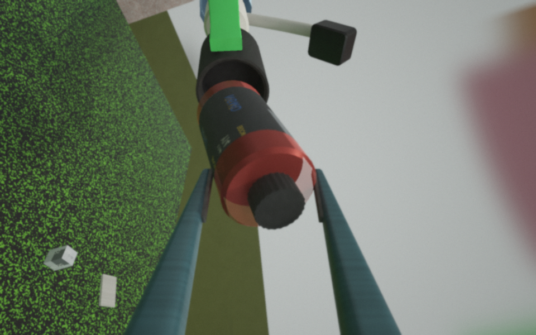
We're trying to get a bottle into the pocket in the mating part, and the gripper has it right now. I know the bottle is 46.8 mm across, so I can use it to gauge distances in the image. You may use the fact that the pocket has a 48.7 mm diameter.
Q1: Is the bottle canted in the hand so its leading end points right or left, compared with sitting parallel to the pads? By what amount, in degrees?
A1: left, 17°
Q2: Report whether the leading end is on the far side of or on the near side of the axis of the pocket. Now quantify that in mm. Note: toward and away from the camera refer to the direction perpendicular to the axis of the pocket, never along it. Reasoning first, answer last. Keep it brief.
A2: Leading end at (230, 112), pocket at (233, 93)
Gap along the axis ≈ 29.7 mm
Pushed straight in, it lands at (229, 92)
Its miss has a component of 0.7 px to the near side
Scale that way ≈ 1.2 px/mm
Offset = 0.7 / 1.2 = 0.6 mm
Answer: near side, 0.6 mm
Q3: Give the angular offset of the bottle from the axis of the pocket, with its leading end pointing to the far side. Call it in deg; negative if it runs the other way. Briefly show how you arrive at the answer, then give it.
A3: Leading end at (230, 112)
50 mm back along its center line: (249, 149)
If it were straight, that would be at (232, 158)
The difference has a component of 7.0 px to the near side
At about 1.38 px/mm, that's 7.0 / 1.38 = 5.1 mm
Its rear end leans asin(5.1 / 50) = 6° that way, so its leading end points to the far side
Answer: 6
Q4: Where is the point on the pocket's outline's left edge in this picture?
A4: (201, 94)
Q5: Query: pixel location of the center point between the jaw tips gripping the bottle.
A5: (262, 171)
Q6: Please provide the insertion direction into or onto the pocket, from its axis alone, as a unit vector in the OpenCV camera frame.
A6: [-0.11, -0.67, 0.74]
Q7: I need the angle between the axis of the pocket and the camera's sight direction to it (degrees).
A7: 27°
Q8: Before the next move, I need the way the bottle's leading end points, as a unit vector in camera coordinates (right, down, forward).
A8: [-0.29, -0.56, 0.77]
